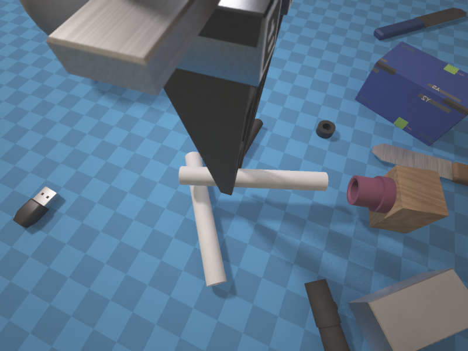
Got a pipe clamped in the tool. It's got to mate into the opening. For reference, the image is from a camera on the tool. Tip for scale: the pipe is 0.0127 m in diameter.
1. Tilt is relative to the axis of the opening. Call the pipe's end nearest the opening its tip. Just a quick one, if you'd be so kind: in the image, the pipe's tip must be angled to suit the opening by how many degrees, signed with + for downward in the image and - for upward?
+7°
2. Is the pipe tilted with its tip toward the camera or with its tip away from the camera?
It's tilted 4° with its tip away from the camera.
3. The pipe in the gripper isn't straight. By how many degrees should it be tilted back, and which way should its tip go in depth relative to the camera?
4°, tip toward the camera
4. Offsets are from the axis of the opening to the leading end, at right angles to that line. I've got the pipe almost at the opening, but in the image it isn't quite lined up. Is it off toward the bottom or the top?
top
